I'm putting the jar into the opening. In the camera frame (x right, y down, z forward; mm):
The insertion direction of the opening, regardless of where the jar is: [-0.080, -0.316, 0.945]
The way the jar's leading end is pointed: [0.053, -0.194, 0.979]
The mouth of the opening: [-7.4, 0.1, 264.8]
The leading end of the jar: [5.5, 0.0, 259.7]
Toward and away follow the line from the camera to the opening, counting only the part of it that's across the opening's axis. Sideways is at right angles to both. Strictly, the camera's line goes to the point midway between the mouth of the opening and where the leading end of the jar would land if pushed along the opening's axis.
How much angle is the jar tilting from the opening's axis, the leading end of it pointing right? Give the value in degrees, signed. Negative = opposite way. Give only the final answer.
5.8

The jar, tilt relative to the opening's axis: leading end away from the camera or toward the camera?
Away

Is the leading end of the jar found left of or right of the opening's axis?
Right
